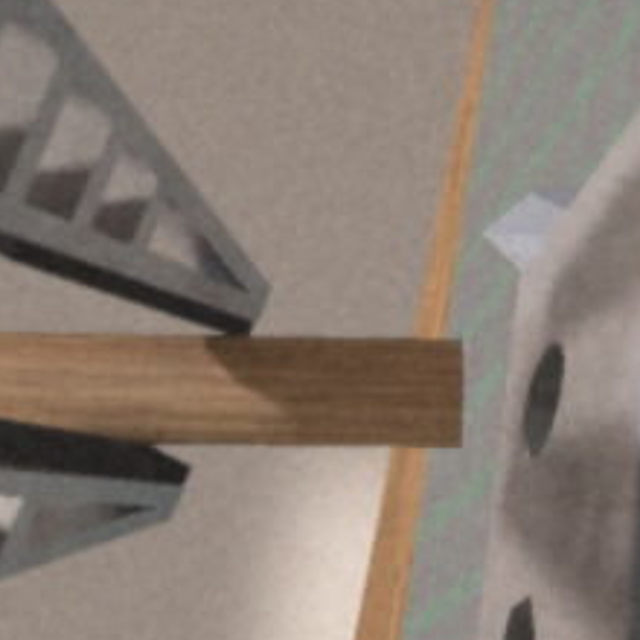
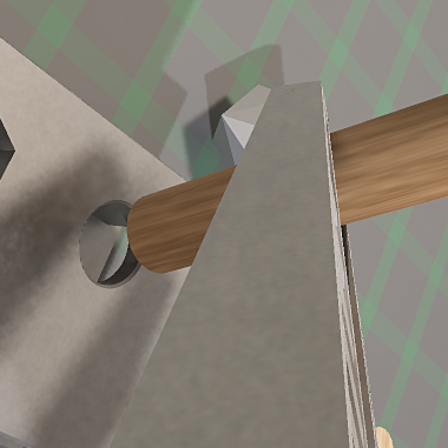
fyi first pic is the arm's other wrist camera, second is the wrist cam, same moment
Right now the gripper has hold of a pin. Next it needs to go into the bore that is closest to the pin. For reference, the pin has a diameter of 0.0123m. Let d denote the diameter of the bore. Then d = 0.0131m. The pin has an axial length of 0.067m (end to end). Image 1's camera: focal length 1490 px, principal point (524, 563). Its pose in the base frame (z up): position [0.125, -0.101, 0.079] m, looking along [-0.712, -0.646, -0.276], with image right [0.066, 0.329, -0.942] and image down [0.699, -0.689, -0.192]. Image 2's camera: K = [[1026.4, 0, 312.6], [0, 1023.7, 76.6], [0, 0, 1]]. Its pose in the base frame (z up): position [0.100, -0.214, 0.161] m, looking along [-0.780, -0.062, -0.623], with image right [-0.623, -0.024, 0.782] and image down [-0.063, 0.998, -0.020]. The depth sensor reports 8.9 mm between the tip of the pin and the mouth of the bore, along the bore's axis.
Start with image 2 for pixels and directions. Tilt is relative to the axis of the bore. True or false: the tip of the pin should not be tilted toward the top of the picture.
False
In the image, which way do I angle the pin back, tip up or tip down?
Tip up
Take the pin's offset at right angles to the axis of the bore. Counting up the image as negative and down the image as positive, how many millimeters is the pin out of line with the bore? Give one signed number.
-2 mm
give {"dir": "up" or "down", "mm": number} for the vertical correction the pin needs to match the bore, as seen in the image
{"dir": "down", "mm": 2}
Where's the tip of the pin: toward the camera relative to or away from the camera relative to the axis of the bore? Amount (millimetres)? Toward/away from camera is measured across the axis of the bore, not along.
Away, 1 mm
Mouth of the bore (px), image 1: (542, 400)
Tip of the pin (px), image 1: (461, 393)
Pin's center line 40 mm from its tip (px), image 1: (102, 388)
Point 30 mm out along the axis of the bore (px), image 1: (281, 338)
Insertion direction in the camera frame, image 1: [0.94, 0.19, 0.28]
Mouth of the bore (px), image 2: (114, 243)
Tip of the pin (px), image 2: (157, 233)
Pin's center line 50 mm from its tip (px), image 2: (426, 151)
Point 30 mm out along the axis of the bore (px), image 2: (255, 261)
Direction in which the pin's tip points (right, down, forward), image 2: [-0.77, 0.29, 0.57]
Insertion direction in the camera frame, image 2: [-0.78, 0.02, 0.62]
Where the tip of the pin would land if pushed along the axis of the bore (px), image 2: (119, 229)
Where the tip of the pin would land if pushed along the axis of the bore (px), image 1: (535, 410)
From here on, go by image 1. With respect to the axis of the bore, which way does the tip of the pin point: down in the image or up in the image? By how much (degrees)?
Up, 12 deg
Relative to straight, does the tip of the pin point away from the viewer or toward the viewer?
toward
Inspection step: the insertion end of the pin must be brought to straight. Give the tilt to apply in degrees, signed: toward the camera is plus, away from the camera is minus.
-10°
